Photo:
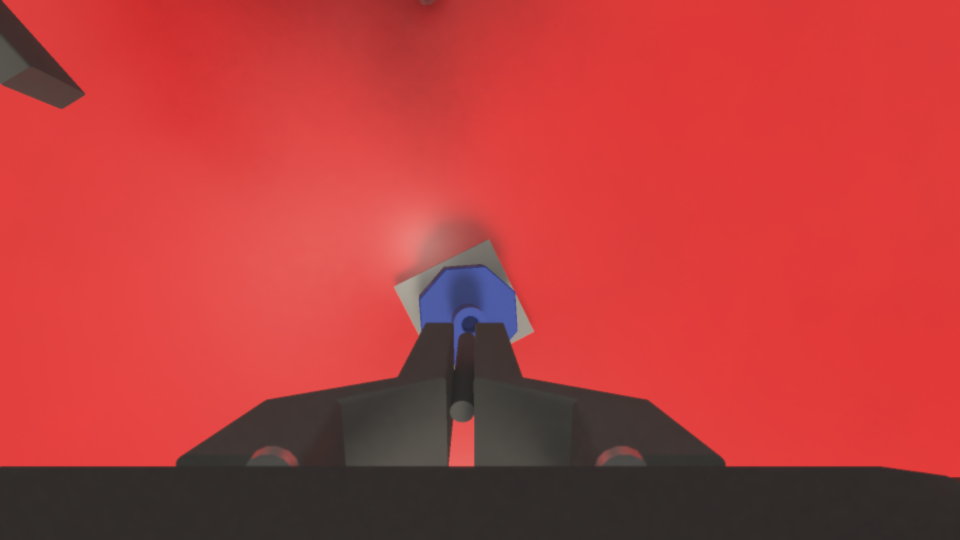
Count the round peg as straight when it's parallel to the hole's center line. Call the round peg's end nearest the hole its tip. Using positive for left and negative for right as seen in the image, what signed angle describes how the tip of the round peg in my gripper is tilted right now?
-6°

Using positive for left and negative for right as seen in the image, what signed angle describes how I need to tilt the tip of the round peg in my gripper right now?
6°

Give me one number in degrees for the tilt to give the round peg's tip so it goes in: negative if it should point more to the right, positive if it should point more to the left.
+6°

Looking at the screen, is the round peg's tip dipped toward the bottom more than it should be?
No

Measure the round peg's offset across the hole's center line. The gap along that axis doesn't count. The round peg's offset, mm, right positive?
-3.1 mm

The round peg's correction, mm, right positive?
3.1 mm

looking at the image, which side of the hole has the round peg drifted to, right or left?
left
